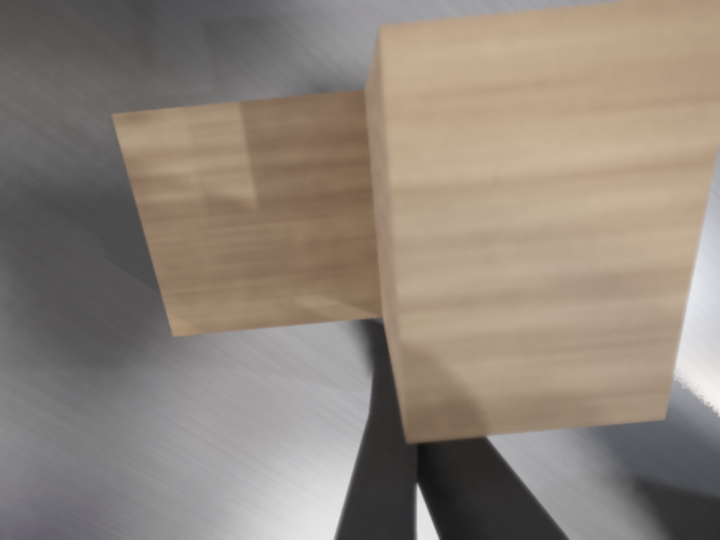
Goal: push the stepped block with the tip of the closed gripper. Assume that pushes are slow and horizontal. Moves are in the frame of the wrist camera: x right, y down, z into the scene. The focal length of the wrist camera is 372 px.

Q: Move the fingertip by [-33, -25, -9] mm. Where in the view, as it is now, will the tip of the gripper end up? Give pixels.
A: [250, 281]

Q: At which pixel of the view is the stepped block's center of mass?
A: [409, 217]

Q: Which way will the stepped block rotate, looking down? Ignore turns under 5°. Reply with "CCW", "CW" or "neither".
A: CW
